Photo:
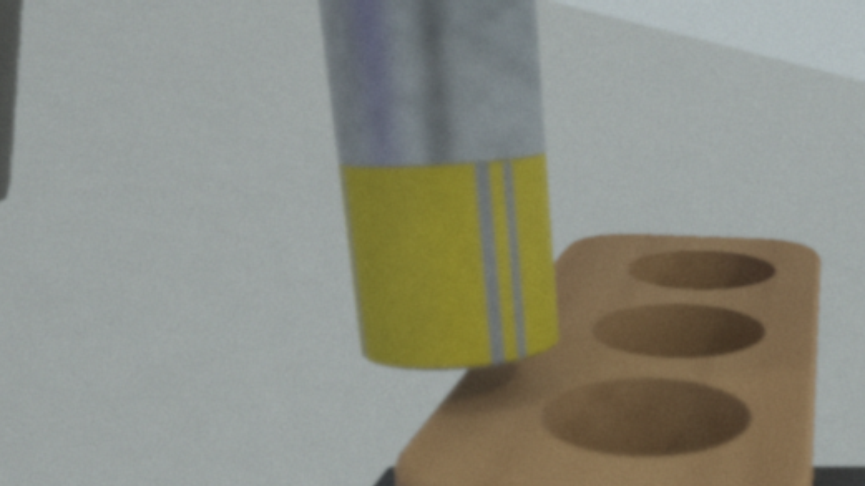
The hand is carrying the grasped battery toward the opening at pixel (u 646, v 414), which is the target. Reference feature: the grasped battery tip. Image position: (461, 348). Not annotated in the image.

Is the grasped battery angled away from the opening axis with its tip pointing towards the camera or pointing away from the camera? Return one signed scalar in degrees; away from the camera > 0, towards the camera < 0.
-6

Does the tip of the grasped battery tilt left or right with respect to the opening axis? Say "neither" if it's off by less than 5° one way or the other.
neither

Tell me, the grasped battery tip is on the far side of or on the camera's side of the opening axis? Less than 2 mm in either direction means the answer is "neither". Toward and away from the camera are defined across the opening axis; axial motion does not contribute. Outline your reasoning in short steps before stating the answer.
Tip at (461, 348), opening at (646, 414)
Gap along the axis ≈ 3.0 mm
Pushed straight in, it lands at (464, 387)
Its miss has a component of 31.3 px away from the camera
Scale that way ≈ 5.04 px/mm
Offset = 31.3 / 5.04 = 6.2 mm
=> far side

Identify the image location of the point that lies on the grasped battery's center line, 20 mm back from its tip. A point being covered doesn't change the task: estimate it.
(434, 60)

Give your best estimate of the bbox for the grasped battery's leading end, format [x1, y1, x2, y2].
[362, 328, 558, 373]

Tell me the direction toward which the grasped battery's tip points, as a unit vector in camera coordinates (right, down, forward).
[0.04, 0.94, 0.33]

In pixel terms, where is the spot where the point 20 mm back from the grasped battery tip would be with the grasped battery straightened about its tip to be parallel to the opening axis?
(442, 61)
